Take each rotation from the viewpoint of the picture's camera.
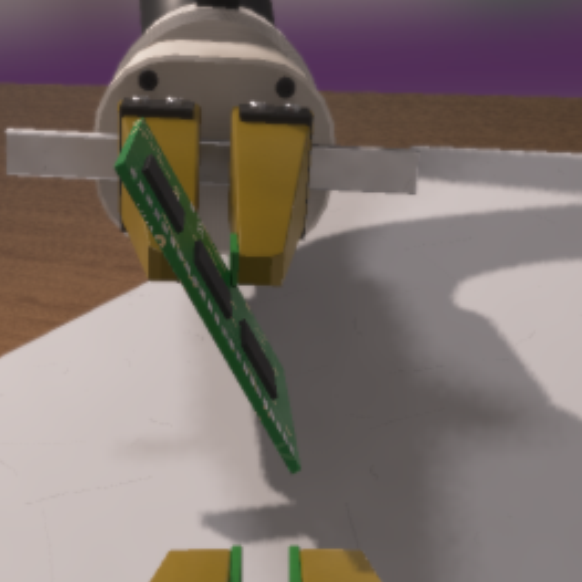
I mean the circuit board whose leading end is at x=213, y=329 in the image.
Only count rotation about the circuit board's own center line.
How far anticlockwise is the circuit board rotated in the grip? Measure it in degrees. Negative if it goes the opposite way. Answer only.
31
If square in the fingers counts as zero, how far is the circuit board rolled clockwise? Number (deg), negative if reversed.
-31
